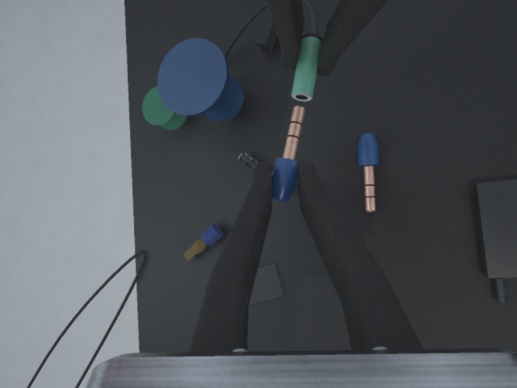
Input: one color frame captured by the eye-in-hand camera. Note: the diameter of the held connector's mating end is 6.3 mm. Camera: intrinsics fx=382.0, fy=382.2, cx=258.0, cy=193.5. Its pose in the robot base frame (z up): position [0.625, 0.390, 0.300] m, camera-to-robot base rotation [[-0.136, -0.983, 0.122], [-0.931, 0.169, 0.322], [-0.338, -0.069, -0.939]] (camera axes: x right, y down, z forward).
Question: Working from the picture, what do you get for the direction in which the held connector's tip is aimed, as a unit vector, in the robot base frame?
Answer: [0.94, -0.32, -0.13]

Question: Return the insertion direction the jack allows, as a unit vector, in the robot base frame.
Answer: [0.95, -0.30, -0.09]

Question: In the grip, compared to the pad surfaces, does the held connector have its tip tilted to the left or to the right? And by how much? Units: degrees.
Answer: right, 14°

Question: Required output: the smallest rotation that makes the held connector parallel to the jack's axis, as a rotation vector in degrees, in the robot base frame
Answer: [-1, -2, 1]

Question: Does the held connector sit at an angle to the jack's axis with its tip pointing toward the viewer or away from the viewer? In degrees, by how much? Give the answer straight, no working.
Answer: away, 2°

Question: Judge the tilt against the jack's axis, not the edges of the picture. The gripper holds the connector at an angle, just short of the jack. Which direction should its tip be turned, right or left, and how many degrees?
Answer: Left, 2 degrees

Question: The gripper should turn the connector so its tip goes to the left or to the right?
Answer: So the tip goes to the left.

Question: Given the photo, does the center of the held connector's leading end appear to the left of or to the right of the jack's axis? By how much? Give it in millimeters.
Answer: left, 0.1 mm

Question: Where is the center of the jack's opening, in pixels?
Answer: x=301, y=97

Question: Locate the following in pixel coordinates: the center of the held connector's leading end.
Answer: x=299, y=107

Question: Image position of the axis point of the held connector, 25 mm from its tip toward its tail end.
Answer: x=290, y=152

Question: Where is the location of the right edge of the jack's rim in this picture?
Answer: x=307, y=98

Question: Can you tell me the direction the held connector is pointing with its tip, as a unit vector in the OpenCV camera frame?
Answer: [0.22, -0.97, 0.14]

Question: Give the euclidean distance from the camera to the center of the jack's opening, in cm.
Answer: 20.9 cm

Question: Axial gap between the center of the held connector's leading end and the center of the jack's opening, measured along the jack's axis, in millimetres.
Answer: 5.4 mm

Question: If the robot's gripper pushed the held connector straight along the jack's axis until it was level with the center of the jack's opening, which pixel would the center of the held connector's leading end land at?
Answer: x=301, y=97

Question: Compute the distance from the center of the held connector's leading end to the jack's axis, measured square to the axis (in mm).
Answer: 0.1 mm

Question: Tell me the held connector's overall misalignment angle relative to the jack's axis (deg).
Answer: 3°
